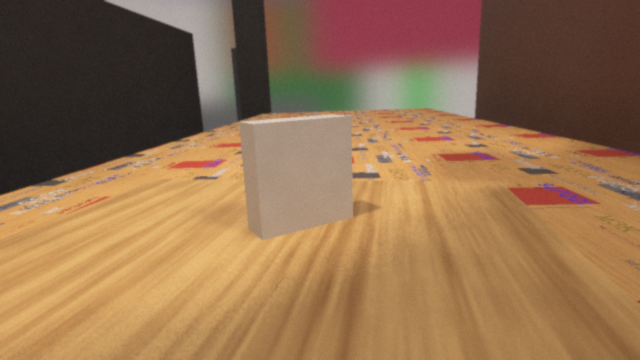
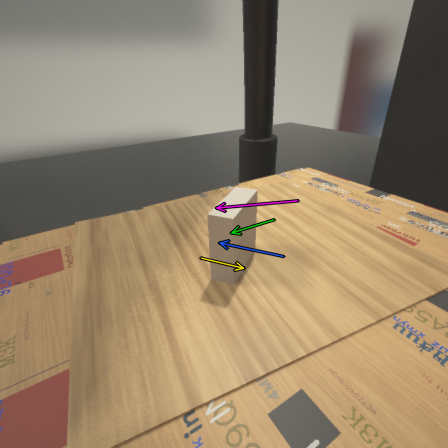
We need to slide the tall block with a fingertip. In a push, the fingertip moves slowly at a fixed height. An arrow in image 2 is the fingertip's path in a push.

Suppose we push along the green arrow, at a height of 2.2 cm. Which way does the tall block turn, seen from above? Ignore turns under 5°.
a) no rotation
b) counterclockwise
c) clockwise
b

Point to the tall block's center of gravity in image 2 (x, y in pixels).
[234, 233]
